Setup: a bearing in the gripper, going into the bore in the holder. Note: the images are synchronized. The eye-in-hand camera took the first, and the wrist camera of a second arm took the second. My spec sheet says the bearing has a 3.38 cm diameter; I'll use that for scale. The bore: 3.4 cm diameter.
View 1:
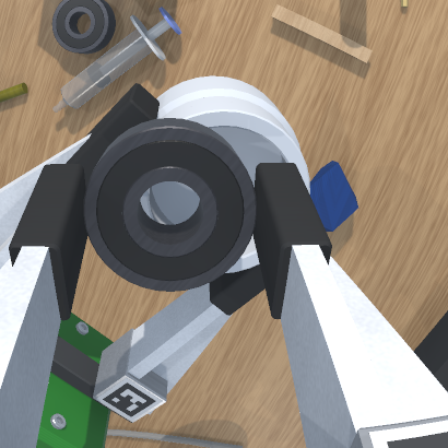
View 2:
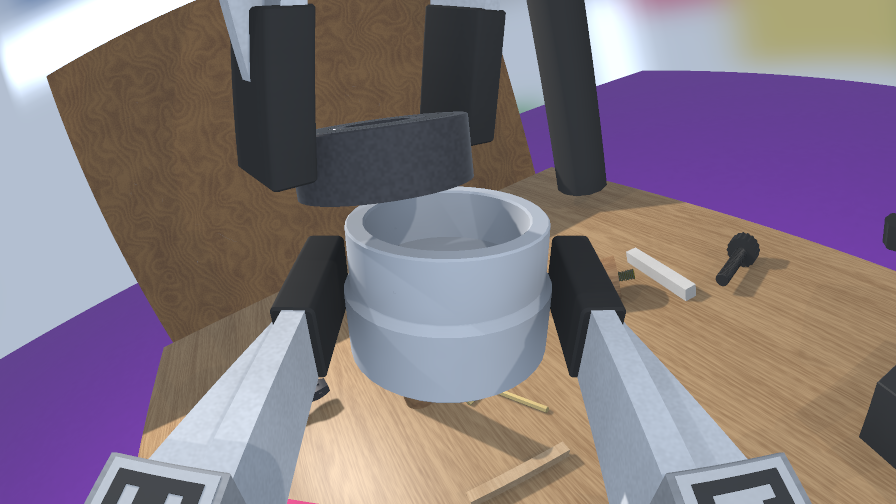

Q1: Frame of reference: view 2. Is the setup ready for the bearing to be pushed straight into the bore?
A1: Not yet. Tilt the bearing's back end 5° right and 6° towards the camera, pivoting on its leading end. Shift the bearing 12.1 mm right and 4.5 mm away from the camera. Then slide it straight in.
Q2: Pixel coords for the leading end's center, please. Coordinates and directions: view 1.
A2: (170, 196)
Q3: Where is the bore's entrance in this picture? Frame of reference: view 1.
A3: (222, 197)
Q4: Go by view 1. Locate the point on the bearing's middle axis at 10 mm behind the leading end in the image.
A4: (170, 210)
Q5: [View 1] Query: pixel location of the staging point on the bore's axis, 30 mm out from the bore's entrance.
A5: (237, 265)
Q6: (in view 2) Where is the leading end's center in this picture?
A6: (385, 184)
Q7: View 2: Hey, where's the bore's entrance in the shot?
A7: (447, 215)
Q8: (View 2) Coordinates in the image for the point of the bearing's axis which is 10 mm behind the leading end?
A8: (378, 132)
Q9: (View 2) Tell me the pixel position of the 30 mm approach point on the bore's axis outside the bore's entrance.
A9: (446, 67)
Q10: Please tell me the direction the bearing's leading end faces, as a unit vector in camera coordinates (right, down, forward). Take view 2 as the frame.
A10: [0.10, 0.94, 0.32]
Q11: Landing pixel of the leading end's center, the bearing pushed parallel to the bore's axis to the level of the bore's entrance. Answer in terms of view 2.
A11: (387, 225)
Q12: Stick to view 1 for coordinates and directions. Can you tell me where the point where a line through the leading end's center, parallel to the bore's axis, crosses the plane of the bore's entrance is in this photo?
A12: (169, 181)
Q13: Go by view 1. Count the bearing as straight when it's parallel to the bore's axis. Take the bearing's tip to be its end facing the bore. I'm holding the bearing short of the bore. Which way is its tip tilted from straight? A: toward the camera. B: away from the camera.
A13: B
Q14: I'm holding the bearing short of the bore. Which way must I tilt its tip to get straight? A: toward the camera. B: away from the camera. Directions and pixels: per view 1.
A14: A
